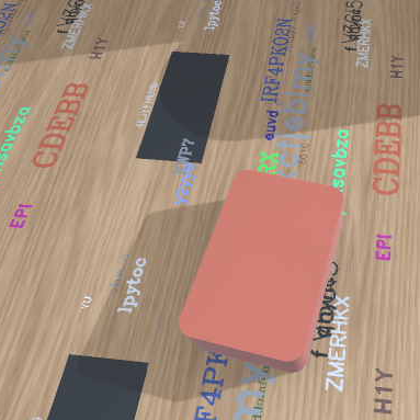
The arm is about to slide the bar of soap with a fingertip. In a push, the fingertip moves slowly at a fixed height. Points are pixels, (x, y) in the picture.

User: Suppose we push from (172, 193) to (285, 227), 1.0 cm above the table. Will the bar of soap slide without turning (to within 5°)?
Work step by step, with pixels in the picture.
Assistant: In the picture, it goes mostly right.
The center of mass is at (269, 266).
The push's line passes above the center of mass.
Pushing right, above the center of mass, turns it clockwise.
Answer: No
